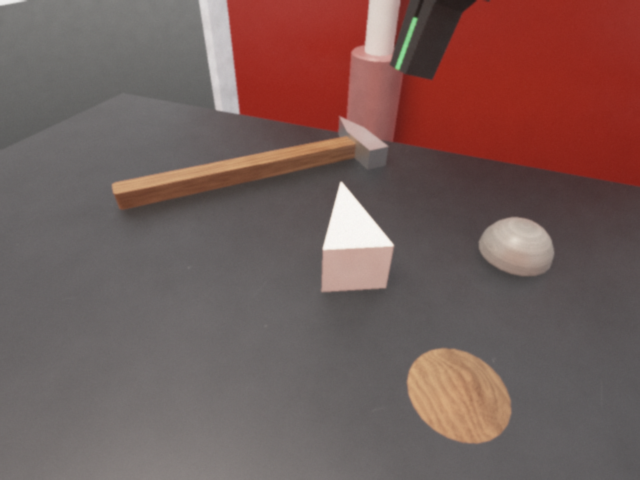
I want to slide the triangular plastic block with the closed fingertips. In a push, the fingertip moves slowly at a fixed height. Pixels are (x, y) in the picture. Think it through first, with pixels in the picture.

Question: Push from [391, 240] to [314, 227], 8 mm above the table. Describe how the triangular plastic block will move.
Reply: Center of mass: [349, 244]
Looking along the push, its line passes 25 mm right of the center of mass.
Pushing on the right turns it counterclockwise.
Answer: It slides, and turns counterclockwise by about 40° (seen from above).
